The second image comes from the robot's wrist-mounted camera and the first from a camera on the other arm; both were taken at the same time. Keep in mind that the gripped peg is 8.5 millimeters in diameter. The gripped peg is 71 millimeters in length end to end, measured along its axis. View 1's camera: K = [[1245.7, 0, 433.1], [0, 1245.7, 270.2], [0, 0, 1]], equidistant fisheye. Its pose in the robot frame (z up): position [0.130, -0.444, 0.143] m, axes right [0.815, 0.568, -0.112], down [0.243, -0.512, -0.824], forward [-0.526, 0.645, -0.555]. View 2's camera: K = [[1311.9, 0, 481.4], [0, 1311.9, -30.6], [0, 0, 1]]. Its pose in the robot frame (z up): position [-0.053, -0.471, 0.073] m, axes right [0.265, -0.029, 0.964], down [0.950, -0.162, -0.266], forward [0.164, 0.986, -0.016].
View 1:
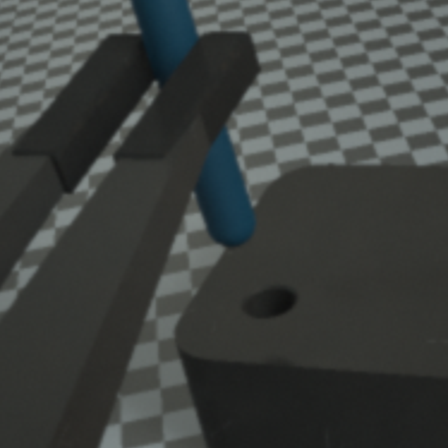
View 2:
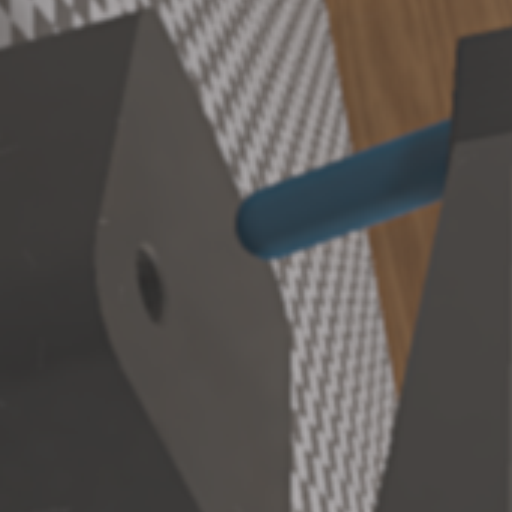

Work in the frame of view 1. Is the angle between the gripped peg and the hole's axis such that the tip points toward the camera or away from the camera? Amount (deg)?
toward, 3°

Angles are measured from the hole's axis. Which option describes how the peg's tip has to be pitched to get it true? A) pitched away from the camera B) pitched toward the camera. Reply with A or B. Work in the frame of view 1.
A

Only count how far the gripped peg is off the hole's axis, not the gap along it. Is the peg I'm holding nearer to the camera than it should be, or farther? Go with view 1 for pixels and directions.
It's farther than it should be.

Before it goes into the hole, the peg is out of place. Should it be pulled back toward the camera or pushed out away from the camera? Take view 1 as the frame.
Pulled back
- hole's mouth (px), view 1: (269, 301)
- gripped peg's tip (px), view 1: (237, 243)
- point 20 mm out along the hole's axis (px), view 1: (247, 201)
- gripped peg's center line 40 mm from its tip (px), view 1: (166, 24)
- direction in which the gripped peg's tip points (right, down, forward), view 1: [0.21, 0.83, 0.52]
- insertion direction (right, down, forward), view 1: [0.11, 0.82, 0.56]
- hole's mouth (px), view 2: (152, 284)
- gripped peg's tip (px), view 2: (238, 235)
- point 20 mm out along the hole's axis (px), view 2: (317, 239)
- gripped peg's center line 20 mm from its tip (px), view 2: (399, 175)
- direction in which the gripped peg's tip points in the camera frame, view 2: [-0.93, 0.35, 0.06]
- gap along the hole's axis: 12 mm
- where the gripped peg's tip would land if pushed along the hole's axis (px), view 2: (141, 261)
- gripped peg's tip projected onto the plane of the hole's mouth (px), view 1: (251, 299)
